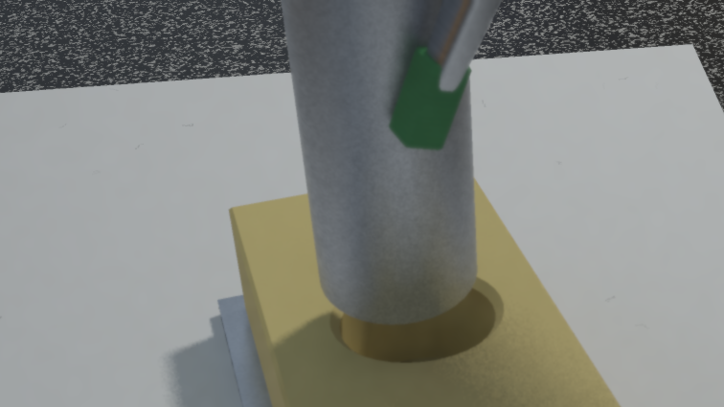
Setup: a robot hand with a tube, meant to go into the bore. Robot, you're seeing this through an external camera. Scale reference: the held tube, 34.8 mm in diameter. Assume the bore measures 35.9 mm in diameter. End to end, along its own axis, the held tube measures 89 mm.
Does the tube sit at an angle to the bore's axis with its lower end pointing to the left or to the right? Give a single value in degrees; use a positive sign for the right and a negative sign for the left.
-1
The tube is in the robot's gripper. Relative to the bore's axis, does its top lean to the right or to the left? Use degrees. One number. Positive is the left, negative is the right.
-1
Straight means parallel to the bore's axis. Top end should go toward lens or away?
away
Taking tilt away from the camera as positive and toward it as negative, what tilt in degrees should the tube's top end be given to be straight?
+10°
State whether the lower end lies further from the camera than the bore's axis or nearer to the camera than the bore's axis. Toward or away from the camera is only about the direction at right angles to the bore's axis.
Nearer
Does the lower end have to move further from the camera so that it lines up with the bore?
Yes
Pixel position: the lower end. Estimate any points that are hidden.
(398, 270)
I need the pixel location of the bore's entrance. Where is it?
(416, 312)
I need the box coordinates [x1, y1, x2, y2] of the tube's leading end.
[319, 220, 476, 324]
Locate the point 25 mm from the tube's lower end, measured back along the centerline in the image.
(390, 179)
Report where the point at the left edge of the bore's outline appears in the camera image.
(338, 320)
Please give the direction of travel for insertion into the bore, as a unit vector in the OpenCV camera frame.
[0.06, 0.85, 0.52]
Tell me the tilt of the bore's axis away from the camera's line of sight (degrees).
57
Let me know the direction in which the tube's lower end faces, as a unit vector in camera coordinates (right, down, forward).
[0.03, 0.75, 0.66]
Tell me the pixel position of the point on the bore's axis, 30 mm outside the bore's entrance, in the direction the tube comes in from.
(405, 196)
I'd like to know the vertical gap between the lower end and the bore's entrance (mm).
14
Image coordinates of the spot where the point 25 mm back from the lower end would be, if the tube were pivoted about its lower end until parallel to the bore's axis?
(388, 169)
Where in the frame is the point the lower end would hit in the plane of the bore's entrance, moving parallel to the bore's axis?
(404, 325)
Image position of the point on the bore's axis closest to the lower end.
(411, 258)
